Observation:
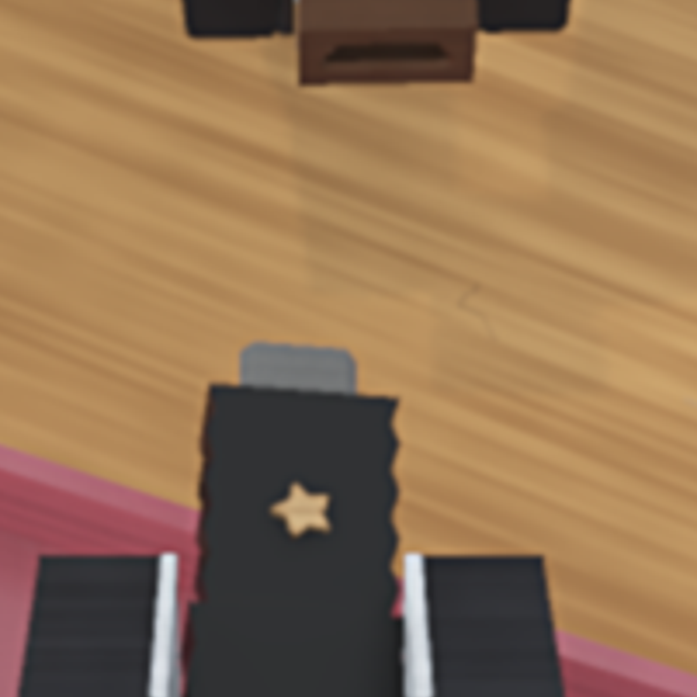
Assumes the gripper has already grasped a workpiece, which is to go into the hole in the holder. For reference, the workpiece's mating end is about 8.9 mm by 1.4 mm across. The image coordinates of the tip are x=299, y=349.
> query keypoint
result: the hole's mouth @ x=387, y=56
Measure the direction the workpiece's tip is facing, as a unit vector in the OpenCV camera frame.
[0.02, -0.89, 0.45]
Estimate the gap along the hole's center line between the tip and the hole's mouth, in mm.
23.8
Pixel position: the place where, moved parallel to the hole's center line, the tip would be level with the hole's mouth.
x=290, y=108
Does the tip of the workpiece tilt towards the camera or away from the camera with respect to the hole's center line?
Towards
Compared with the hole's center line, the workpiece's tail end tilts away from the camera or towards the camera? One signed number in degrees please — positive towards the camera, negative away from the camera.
-3.2
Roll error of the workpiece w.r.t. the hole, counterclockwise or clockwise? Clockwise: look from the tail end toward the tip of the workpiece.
Clockwise
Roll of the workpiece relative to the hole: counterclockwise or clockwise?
Clockwise
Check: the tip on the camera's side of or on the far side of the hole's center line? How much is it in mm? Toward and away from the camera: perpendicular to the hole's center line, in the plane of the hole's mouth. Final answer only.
5.3 mm to the far side
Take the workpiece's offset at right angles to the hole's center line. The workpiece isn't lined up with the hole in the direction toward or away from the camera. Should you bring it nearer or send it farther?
Nearer
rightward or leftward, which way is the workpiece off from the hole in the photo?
leftward
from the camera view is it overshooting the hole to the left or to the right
to the left
